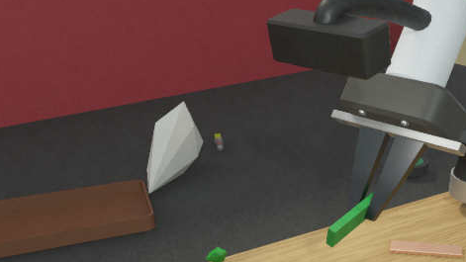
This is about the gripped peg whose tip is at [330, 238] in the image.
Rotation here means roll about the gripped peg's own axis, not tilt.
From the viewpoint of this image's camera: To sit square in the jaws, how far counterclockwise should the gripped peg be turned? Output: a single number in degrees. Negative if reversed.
18
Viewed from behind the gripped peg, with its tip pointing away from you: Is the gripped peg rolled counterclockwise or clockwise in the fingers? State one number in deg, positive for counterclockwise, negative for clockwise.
18
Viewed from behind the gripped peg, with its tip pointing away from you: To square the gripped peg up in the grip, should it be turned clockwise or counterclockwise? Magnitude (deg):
Clockwise, 18 degrees
